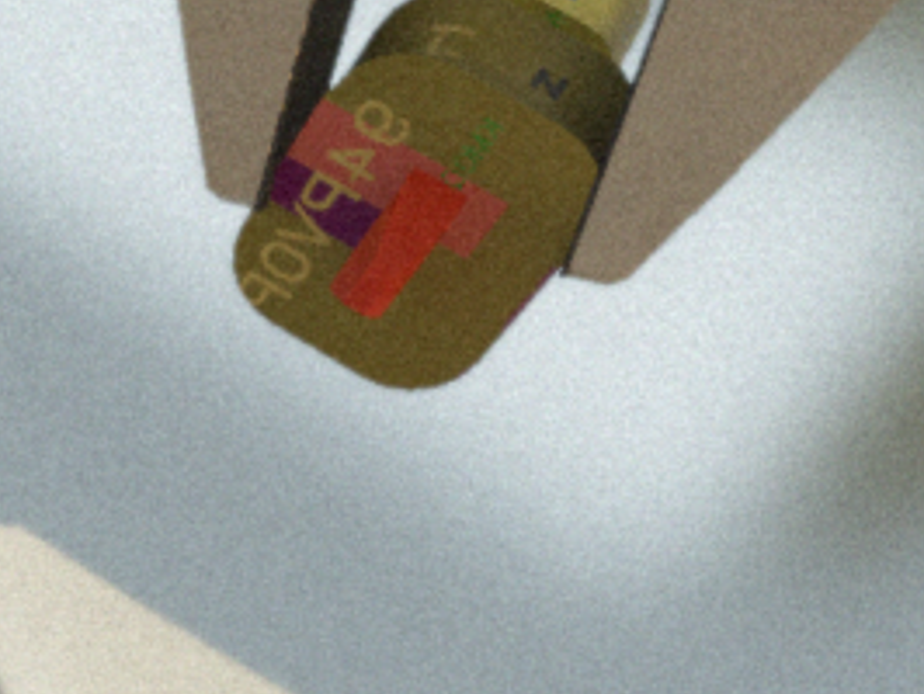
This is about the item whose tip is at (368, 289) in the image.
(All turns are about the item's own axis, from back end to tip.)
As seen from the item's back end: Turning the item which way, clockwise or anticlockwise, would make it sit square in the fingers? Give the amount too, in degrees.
clockwise, 20°

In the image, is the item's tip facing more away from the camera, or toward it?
toward
